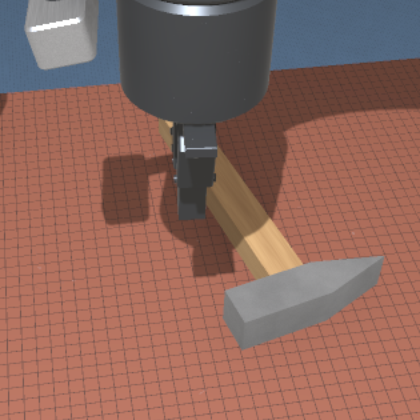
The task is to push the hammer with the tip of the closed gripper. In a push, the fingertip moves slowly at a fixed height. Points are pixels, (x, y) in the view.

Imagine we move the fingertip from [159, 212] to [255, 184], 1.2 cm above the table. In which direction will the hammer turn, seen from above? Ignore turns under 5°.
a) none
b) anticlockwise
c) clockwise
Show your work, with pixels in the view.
In the view, it goes mostly right.
The center of mass is at [286, 286].
The push's line passes above the center of mass.
Pushing right, above the center of mass, turns it clockwise.
Answer: c
